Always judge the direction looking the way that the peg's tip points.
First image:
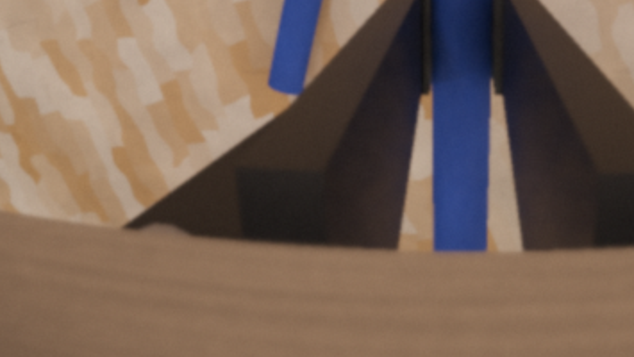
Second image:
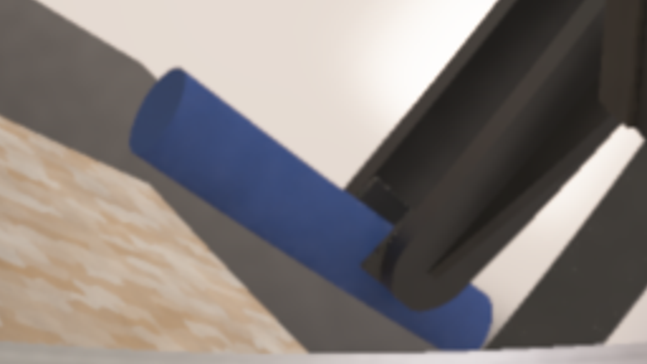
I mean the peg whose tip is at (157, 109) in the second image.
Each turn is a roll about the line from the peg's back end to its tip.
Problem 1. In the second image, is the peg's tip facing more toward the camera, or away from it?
Toward
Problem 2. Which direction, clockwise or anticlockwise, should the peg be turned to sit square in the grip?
Anticlockwise
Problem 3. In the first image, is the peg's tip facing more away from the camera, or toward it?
Away
